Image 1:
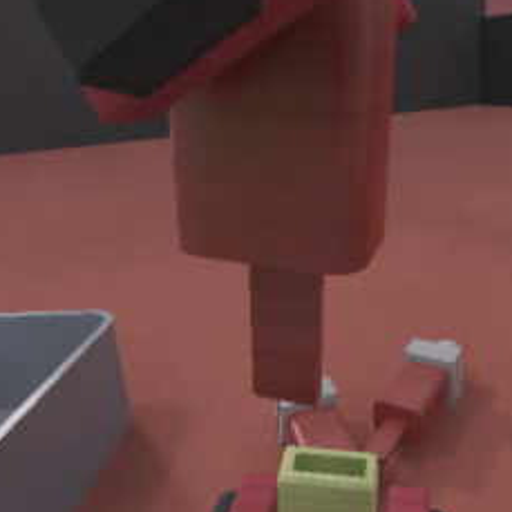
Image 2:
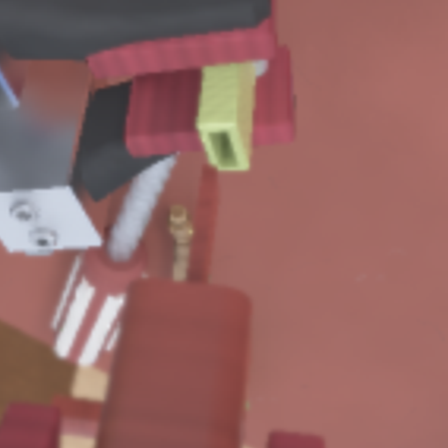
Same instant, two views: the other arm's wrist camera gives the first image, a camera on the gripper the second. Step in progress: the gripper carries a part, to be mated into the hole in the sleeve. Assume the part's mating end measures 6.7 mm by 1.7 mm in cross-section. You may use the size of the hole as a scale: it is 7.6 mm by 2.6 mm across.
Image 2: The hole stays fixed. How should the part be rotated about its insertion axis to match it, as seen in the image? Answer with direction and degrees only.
counterclockwise 10 degrees

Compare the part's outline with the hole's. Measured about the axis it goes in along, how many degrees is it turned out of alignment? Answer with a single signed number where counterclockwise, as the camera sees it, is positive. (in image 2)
-10 degrees

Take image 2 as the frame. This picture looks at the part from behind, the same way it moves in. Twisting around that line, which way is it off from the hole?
Clockwise.

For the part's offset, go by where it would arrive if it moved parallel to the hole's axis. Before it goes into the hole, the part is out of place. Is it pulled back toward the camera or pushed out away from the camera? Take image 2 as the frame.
Pulled back

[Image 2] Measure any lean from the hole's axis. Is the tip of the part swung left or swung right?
It's swung right.

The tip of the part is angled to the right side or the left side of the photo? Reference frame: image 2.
It is angled to the right side.

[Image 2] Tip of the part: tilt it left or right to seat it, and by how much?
Left by 2°

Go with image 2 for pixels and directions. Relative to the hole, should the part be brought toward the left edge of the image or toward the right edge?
It should be brought toward the right edge.

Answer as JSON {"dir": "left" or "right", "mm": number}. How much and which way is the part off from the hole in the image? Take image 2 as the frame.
{"dir": "left", "mm": 1.1}
